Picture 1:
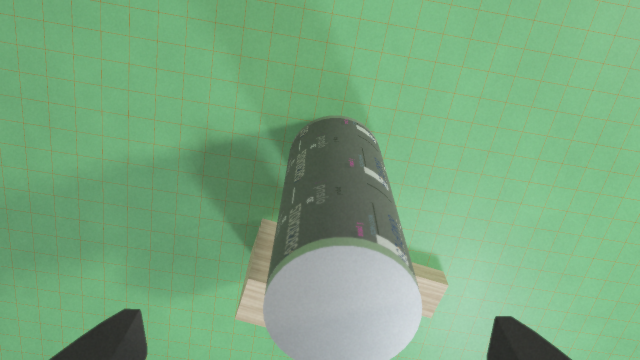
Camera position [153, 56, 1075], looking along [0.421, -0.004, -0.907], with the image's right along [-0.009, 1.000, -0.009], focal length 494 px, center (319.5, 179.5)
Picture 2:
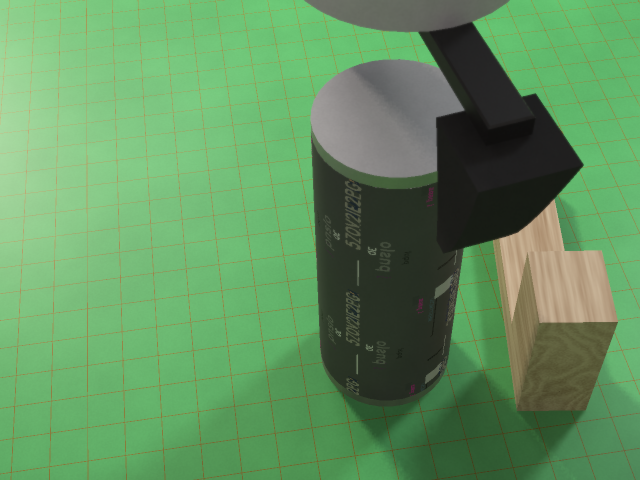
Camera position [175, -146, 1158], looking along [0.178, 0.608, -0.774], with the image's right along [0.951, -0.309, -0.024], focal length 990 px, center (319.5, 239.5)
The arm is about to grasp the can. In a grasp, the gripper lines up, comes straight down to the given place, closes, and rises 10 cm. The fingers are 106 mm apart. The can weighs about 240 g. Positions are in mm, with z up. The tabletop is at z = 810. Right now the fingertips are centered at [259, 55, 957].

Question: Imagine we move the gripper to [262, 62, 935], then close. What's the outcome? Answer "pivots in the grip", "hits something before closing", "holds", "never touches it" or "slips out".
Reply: holds

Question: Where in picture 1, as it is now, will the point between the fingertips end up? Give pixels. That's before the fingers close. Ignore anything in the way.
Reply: [338, 294]
